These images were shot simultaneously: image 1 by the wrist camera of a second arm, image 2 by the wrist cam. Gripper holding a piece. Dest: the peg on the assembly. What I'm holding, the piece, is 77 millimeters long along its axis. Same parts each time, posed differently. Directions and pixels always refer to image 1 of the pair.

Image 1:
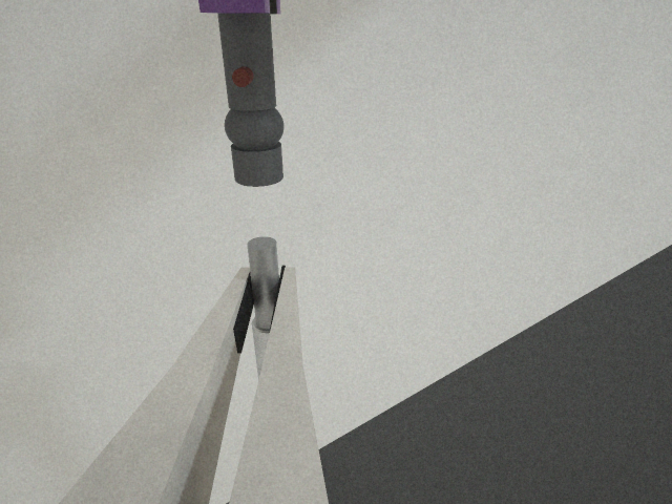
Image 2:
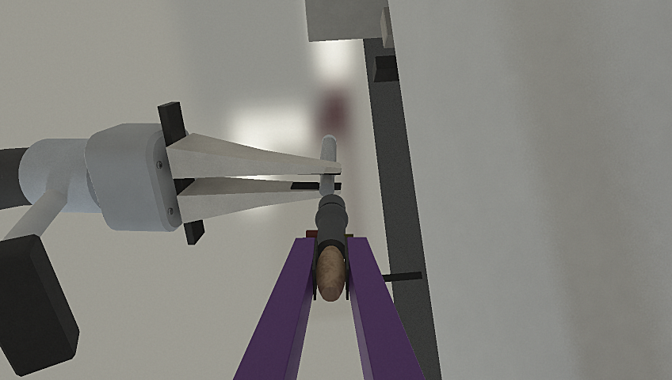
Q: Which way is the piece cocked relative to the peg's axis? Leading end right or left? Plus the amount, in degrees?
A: 0 deg
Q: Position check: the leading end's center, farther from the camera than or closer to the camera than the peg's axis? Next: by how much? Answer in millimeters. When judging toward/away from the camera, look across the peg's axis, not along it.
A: 3.3 mm farther
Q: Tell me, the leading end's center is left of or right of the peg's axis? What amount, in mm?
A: 1.2 mm right
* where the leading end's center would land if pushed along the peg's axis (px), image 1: x=264, y=238
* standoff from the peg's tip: 22.3 mm

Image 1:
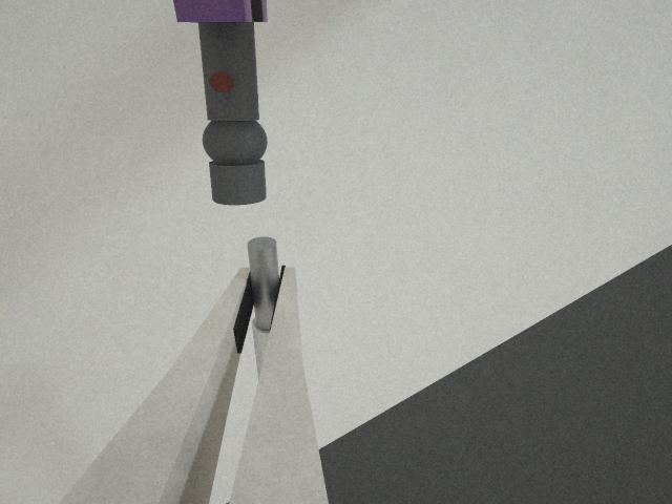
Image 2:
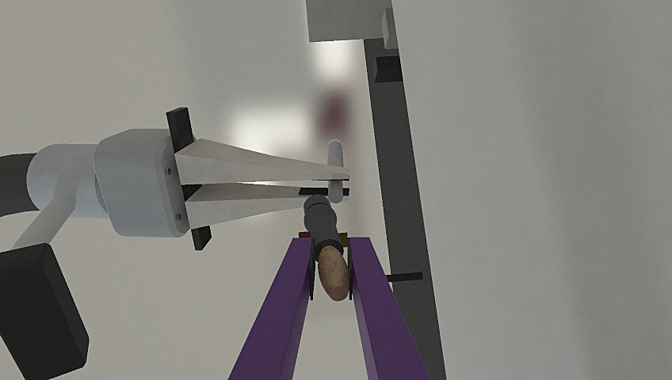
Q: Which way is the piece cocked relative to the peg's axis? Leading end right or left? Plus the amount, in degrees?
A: 2 deg left
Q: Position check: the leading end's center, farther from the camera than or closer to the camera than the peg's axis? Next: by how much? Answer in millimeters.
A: 10.2 mm closer
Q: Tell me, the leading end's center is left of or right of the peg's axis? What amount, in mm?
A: 5.5 mm left
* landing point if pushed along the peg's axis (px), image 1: x=246, y=259
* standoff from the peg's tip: 20.8 mm

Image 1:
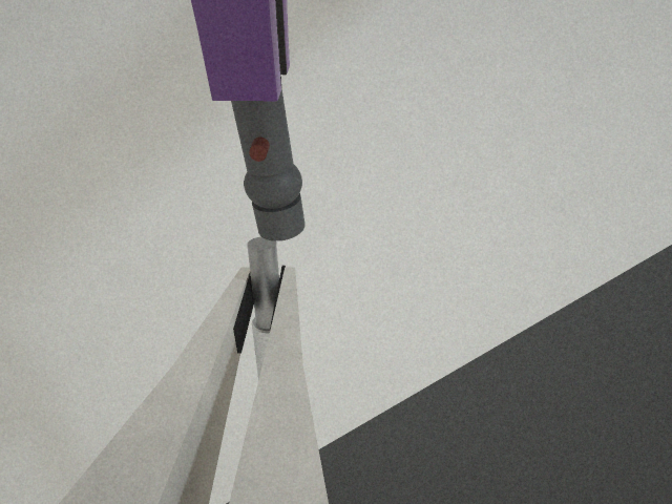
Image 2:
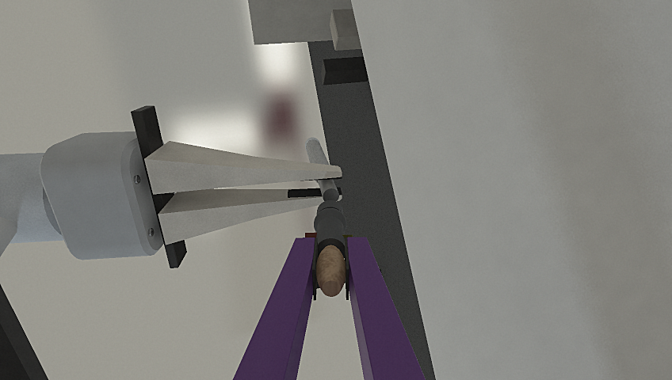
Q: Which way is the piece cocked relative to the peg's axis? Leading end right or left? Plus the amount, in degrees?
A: 6 deg right
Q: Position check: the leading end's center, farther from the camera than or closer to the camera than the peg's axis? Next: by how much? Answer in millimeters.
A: 3.0 mm closer
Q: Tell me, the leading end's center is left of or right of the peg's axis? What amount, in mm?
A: 7.2 mm right
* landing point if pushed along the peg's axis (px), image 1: x=283, y=245
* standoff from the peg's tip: 6.7 mm

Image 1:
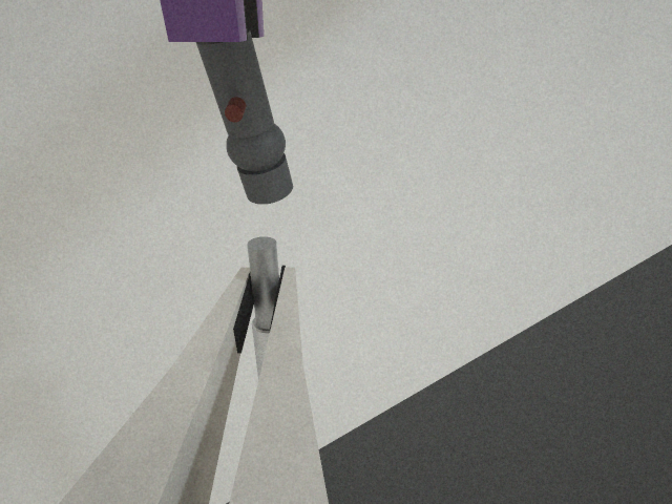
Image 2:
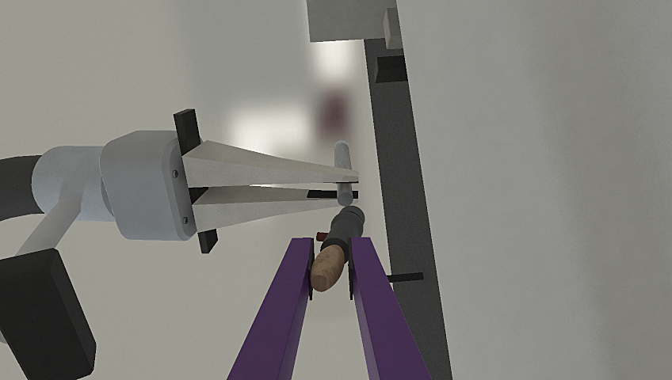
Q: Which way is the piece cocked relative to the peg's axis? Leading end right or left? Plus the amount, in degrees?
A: 11 deg right
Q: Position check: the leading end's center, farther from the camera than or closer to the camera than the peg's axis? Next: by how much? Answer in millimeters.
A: 2.7 mm farther
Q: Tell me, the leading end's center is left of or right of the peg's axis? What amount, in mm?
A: 4.4 mm right
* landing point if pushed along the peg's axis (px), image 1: x=274, y=238
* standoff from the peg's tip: 18.0 mm

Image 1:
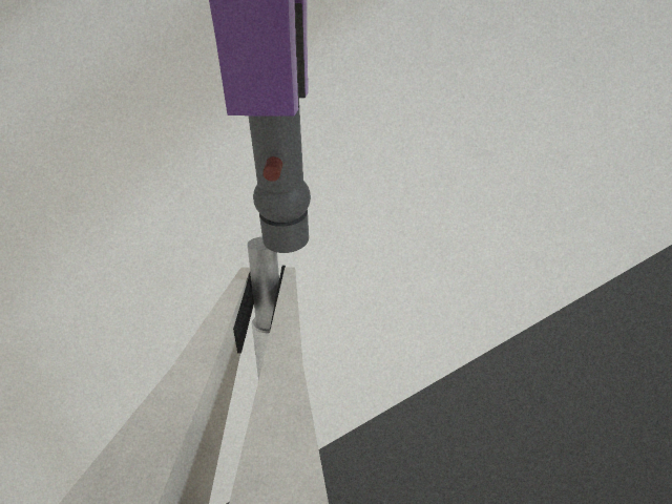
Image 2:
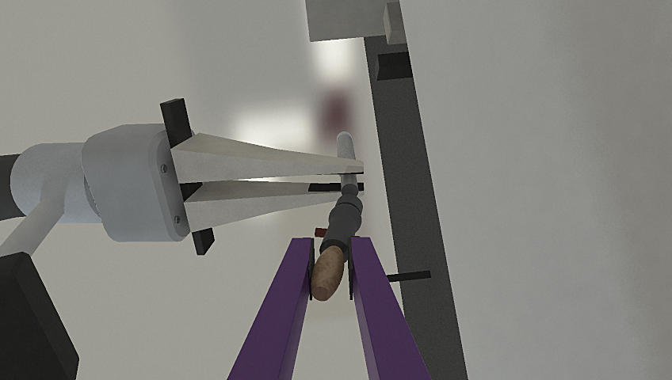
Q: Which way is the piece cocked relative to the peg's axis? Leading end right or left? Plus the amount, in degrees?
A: 2 deg right
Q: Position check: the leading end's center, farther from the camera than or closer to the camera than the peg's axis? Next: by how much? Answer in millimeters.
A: 1.9 mm closer
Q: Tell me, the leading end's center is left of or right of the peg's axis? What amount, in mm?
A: 8.4 mm right
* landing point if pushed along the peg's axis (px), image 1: x=286, y=243
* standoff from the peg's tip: 1.9 mm

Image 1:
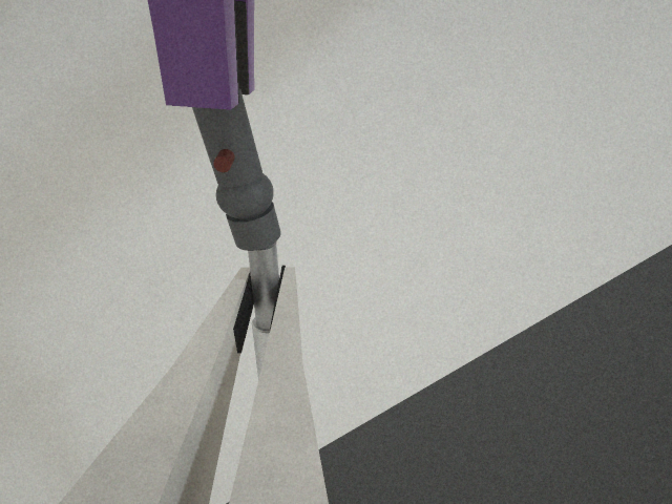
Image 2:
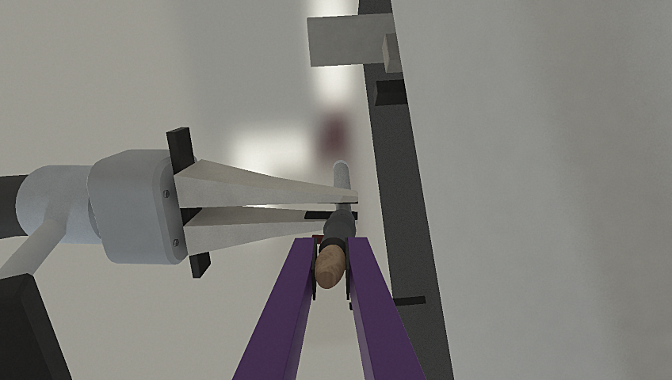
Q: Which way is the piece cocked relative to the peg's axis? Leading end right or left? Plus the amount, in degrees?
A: 9 deg right
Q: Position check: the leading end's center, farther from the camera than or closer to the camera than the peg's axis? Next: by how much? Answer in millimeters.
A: 1.2 mm closer
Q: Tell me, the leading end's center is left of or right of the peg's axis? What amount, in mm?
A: 1.0 mm left
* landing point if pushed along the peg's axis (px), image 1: x=259, y=245
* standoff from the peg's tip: 2.8 mm
